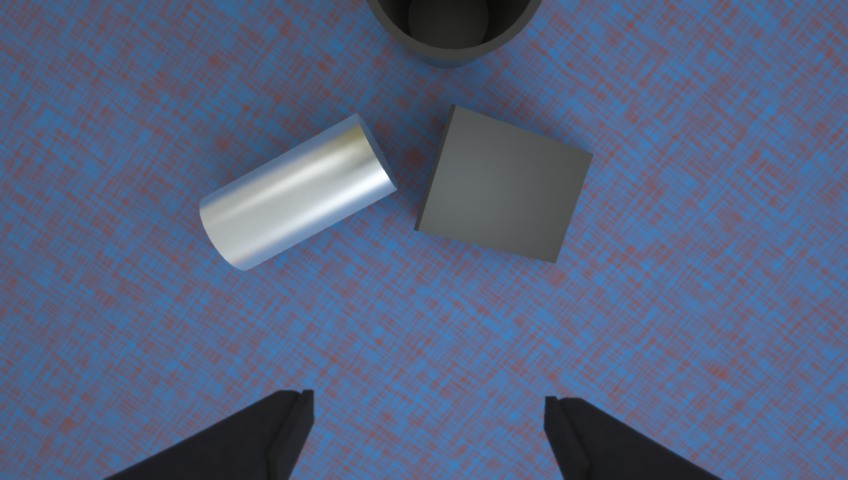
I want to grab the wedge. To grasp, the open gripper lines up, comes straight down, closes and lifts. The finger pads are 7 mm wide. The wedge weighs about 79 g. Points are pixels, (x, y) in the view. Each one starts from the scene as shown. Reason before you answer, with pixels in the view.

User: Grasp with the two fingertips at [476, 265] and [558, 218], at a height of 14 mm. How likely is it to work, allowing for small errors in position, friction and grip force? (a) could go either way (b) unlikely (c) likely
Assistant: Way in: clear.
The fingers overlap it by 4 mm from their tips.
They meet a corner or a slope.
That's too steep for friction to hold.
Answer: b

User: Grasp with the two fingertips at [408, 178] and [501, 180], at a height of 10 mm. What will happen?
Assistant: Way in: a finger hits the solid steel rod at [387, 176].
Answer: A finger hits the solid steel rod on the way in.
